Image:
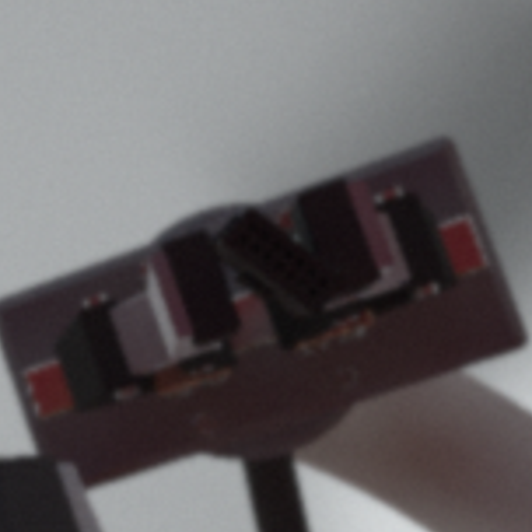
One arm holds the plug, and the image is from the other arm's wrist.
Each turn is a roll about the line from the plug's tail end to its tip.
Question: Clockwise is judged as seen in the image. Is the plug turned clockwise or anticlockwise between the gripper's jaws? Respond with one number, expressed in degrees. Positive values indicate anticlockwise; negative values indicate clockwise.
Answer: 31
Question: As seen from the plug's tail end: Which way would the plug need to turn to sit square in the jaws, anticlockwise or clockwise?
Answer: anticlockwise
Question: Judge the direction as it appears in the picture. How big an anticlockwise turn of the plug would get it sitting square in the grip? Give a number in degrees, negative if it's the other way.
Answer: -31
